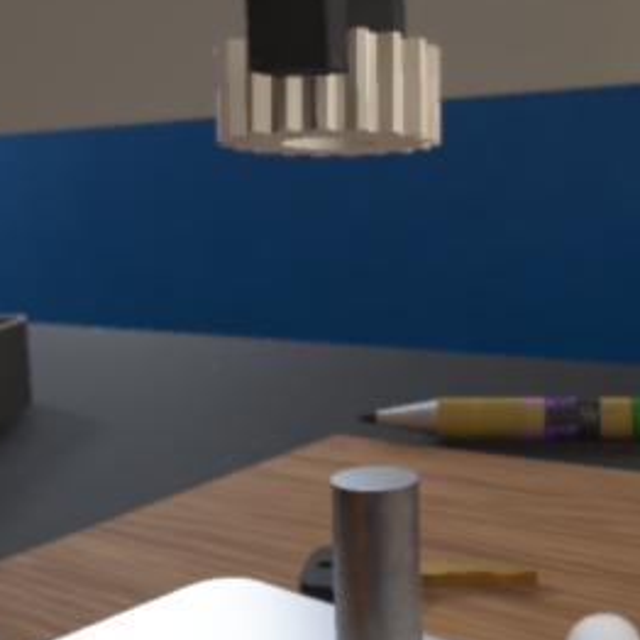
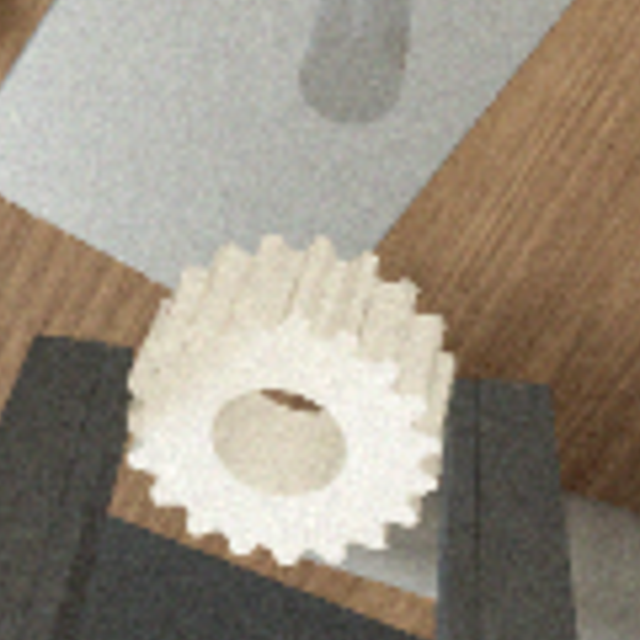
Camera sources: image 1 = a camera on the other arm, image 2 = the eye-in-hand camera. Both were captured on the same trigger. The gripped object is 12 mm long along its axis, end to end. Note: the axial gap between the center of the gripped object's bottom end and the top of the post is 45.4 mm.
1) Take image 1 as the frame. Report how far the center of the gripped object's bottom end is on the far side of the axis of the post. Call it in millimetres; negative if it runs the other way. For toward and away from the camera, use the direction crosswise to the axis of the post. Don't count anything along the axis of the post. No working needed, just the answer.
0.6

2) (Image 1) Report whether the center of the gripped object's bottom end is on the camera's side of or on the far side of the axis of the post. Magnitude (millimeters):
0.6 mm to the far side

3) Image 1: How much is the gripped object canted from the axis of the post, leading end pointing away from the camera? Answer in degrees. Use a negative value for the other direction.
-4

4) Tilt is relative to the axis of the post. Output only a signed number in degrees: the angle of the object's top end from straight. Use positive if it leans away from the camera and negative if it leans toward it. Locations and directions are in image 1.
4
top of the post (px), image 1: (374, 478)
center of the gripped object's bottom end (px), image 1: (329, 143)
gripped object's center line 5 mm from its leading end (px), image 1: (329, 105)
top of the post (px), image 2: (350, 81)
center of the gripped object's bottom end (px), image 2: (304, 361)
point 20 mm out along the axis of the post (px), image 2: (331, 174)
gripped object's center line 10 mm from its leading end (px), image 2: (283, 429)
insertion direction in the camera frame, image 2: [0.05, -0.49, 0.87]
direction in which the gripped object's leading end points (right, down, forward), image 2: [0.13, -0.48, 0.87]
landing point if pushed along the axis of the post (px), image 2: (351, 116)
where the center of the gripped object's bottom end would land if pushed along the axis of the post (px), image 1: (340, 478)
